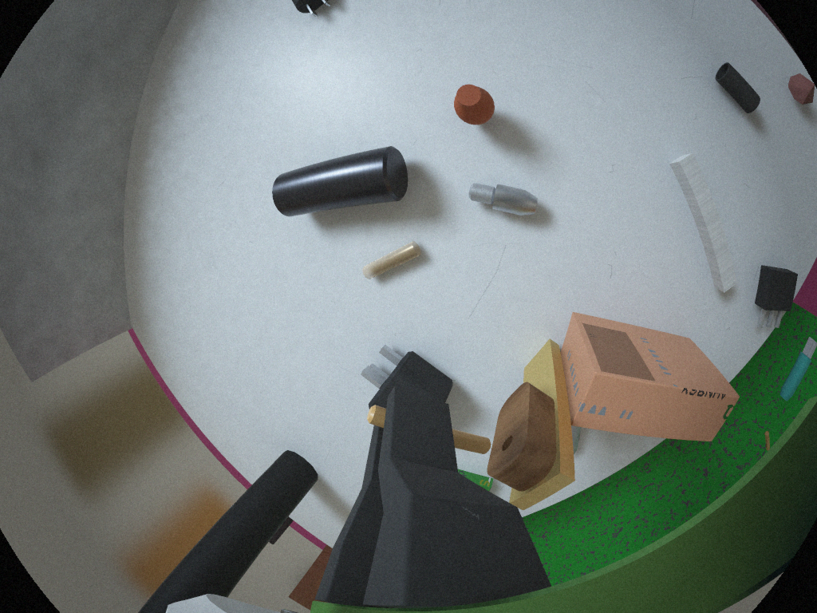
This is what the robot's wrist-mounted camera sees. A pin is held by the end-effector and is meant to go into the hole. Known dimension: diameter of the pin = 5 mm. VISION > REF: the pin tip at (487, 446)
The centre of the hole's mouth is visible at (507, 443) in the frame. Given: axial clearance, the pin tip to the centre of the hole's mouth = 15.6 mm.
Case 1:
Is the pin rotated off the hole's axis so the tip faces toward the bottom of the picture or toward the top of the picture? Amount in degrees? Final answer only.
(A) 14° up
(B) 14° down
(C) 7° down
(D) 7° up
A

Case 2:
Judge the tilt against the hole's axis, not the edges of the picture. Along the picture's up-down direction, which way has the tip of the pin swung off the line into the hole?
Upward

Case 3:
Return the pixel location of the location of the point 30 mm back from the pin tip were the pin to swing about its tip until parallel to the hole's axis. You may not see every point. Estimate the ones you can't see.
(401, 391)

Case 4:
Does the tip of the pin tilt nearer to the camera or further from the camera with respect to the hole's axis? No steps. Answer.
Further

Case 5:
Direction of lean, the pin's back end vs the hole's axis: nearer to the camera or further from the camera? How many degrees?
Nearer, 14°

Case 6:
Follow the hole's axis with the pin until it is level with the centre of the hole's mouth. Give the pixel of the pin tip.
(526, 468)

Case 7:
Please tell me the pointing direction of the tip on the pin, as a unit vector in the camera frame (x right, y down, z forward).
[0.91, 0.38, 0.15]

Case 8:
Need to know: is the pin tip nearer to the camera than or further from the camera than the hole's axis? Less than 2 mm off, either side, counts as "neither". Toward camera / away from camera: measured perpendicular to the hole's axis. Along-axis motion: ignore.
Nearer

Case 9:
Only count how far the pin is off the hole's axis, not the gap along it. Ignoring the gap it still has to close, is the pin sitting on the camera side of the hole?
Yes

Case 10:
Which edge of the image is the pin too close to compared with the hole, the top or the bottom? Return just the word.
bottom

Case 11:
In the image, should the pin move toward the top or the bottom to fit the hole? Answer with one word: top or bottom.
top
